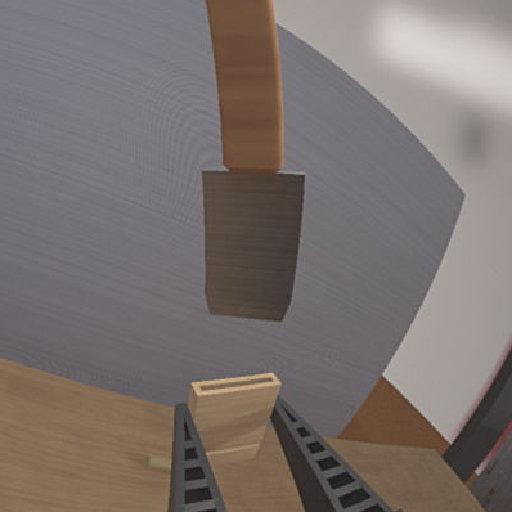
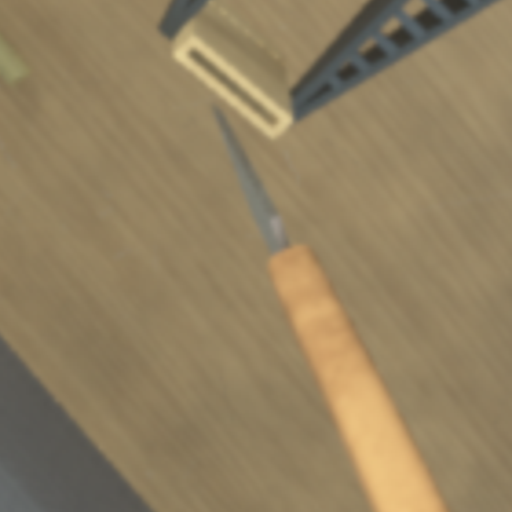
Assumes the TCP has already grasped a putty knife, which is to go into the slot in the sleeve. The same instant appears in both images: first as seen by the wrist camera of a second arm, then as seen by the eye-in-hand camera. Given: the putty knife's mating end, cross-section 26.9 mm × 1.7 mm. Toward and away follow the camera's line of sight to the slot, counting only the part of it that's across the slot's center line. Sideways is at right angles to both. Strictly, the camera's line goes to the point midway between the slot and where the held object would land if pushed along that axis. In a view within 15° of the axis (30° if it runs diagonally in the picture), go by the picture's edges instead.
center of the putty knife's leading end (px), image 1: (245, 317)
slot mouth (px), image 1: (238, 383)
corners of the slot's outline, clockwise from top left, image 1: (199, 386), (270, 376), (274, 381), (201, 391)
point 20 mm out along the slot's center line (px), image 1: (249, 332)
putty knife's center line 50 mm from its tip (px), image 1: (253, 158)
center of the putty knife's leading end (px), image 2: (229, 149)
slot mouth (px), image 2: (234, 88)
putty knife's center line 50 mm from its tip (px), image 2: (300, 286)
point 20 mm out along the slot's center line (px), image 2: (235, 129)
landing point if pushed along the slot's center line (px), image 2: (228, 98)
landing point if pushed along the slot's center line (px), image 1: (232, 379)
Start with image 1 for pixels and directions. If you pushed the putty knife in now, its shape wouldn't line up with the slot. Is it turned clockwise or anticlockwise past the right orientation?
It's turned clockwise past it.
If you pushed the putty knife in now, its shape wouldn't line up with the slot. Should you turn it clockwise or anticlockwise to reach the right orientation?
Turn it anticlockwise.
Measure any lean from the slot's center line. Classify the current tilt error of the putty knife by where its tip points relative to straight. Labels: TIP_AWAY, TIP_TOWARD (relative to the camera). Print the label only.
TIP_AWAY
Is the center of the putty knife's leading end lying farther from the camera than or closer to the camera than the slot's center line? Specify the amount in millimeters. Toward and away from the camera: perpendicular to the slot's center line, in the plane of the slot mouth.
farther, 2.1 mm
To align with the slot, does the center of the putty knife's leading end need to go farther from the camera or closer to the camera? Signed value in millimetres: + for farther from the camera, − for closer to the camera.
-2.1
